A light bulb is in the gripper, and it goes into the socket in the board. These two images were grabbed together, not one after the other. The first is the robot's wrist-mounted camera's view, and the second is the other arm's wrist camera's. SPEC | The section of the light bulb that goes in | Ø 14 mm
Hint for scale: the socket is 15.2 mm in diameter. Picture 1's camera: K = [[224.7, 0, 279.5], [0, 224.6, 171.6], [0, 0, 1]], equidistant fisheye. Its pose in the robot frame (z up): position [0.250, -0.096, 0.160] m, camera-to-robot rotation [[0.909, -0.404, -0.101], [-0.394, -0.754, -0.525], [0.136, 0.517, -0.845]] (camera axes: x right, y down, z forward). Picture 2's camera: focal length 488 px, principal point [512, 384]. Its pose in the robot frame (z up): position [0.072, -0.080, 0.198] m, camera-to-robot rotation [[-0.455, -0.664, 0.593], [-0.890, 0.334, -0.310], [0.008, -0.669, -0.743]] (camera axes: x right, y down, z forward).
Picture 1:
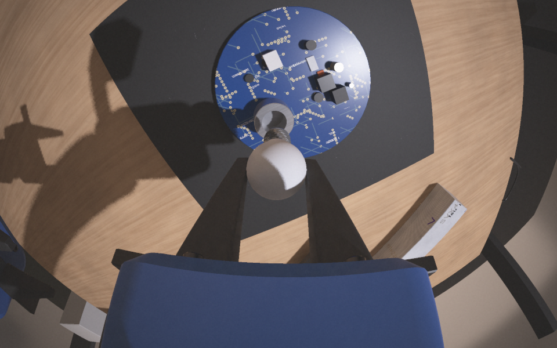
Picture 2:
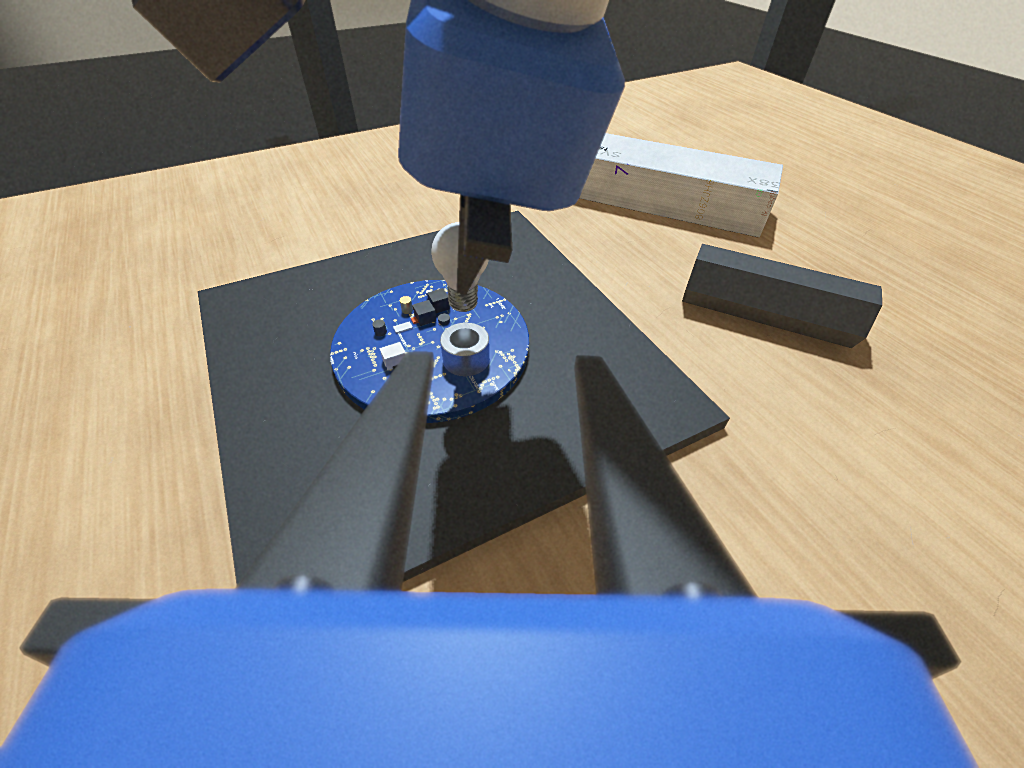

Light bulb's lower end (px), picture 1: [277, 139]
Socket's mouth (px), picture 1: [274, 122]
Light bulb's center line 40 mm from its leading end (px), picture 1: [276, 185]
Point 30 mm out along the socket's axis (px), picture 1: [281, 142]
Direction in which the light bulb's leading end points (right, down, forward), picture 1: [0.00, -0.55, 0.84]
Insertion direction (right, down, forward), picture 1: [-0.14, -0.52, 0.84]
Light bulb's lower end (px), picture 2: [463, 302]
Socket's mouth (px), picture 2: [464, 338]
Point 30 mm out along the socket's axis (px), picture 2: [460, 290]
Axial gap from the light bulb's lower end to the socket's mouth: 24.1 mm
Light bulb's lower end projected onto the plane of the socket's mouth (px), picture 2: [466, 339]
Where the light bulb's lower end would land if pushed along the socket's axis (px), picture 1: [272, 124]
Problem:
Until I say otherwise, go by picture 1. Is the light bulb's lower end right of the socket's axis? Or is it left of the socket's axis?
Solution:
Left
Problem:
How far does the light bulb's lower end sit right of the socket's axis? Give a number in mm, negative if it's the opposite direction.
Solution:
-1.5
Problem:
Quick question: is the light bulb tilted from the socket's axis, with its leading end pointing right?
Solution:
Yes
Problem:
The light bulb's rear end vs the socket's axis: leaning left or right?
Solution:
Left
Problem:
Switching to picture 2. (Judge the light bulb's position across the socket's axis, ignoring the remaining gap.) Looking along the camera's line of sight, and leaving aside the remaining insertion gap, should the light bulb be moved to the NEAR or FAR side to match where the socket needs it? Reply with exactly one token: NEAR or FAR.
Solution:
FAR
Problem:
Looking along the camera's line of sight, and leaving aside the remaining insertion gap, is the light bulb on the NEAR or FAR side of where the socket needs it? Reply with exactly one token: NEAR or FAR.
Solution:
NEAR
